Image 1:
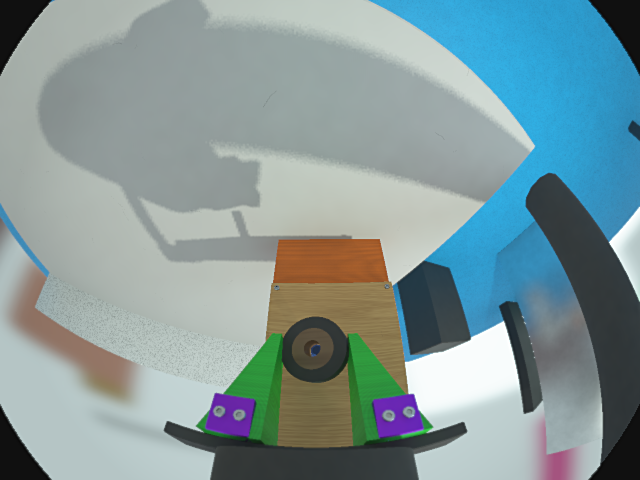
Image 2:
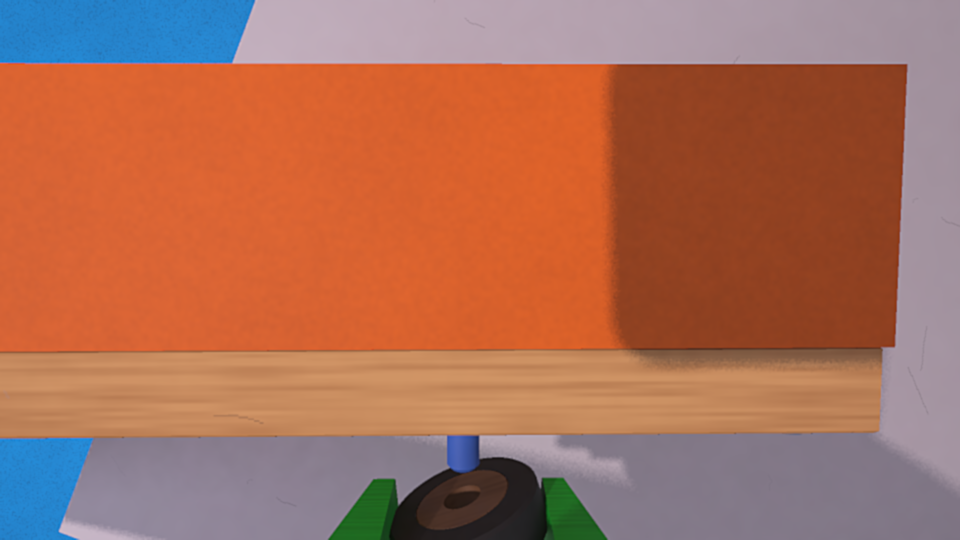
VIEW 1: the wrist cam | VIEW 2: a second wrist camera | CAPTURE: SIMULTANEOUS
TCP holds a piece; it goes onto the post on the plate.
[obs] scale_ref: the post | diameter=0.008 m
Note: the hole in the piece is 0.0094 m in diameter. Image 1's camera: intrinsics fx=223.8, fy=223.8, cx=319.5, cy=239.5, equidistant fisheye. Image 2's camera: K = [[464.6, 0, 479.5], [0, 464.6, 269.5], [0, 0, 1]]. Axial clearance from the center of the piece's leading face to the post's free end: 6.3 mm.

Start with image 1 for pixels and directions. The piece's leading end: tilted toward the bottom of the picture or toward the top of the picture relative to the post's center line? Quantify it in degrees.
0°
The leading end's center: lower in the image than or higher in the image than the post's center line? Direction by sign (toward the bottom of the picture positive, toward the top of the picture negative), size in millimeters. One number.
2.2
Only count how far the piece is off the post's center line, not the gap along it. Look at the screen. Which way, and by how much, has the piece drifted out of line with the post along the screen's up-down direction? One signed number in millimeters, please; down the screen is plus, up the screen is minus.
+2.2 mm
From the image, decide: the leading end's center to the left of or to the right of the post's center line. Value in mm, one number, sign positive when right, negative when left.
0.3
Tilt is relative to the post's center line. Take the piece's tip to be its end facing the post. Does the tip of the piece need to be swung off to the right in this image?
No.
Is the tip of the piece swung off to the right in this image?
Yes.
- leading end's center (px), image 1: [317, 351]
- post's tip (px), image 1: [317, 350]
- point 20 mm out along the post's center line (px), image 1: [317, 342]
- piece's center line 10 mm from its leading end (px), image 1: [312, 348]
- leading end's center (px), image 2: [462, 496]
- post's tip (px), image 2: [463, 466]
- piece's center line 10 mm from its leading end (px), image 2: [474, 535]
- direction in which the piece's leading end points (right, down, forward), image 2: [-0.30, -0.95, -0.05]
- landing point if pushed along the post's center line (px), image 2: [461, 471]
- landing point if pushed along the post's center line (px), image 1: [317, 353]
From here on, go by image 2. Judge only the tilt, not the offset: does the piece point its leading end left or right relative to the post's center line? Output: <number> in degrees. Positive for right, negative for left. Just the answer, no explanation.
-17
